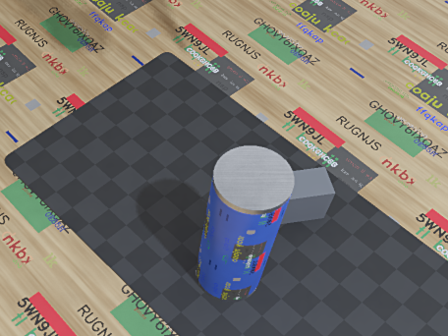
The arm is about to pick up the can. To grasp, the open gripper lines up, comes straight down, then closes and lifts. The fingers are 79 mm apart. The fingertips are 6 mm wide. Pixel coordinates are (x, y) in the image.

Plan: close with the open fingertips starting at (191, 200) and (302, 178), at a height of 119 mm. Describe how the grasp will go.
It's held firmly, and lifts cleanly.
